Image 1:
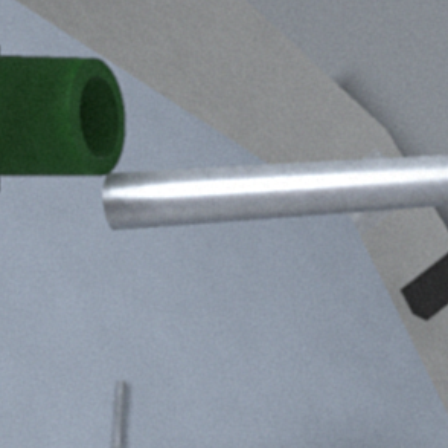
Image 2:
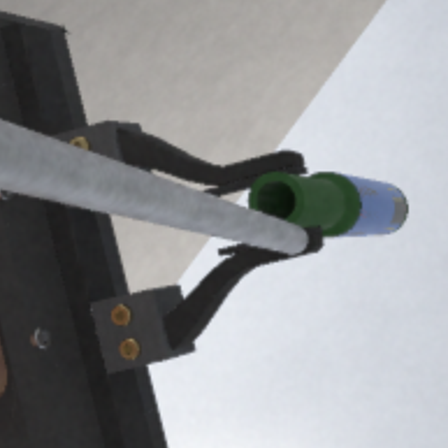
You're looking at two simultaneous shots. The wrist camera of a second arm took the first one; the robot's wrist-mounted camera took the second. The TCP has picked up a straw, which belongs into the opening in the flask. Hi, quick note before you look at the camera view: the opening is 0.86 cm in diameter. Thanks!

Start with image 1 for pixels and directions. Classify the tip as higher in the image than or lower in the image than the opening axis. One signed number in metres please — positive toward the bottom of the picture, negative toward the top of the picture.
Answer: 0.0089
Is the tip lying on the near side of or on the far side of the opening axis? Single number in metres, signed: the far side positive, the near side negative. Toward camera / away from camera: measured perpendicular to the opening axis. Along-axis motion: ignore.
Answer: 0.0012
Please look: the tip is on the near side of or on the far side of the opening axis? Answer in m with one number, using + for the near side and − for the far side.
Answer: -0.0012
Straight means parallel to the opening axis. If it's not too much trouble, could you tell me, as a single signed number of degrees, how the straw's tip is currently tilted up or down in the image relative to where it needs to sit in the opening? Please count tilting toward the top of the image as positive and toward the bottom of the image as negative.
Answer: -3.3°
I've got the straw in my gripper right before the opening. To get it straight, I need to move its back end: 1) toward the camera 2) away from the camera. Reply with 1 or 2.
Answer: 1
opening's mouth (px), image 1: (100, 117)
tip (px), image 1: (113, 201)
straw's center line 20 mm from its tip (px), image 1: (306, 189)
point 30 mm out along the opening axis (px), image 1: (389, 121)
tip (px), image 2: (292, 239)
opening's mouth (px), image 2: (276, 200)
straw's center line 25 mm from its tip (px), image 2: (259, 229)
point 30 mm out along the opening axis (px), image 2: (218, 196)
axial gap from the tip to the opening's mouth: 0.0005 m
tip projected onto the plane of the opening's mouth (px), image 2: (293, 239)
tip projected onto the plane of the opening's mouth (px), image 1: (108, 201)
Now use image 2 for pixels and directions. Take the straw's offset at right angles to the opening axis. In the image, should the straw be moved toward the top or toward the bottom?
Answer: Top
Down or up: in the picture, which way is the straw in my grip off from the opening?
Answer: down
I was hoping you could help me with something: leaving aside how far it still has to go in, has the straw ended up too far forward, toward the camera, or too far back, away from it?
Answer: forward
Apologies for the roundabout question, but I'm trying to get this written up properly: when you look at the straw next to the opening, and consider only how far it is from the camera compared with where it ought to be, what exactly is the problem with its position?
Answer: It's too close to the camera
